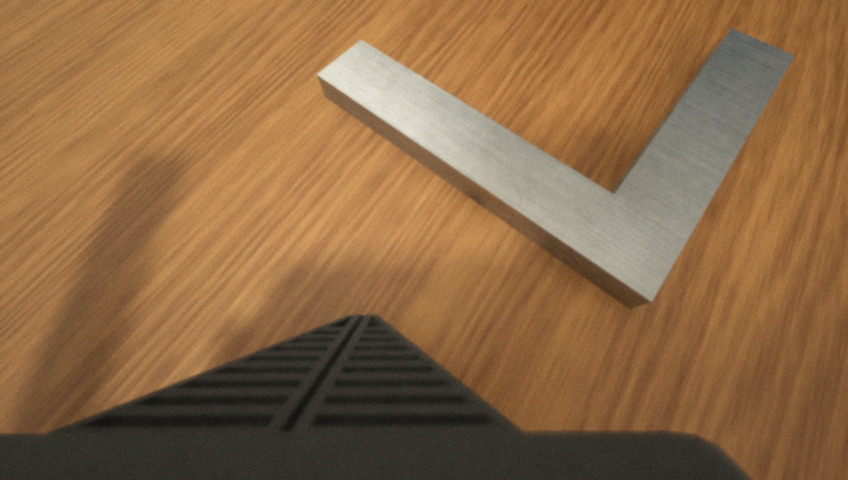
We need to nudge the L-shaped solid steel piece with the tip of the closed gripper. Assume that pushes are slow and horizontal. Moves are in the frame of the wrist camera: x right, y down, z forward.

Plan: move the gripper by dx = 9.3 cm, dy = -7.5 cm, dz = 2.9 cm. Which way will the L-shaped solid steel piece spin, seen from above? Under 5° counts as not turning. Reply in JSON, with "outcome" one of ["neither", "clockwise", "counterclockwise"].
{"outcome": "neither"}
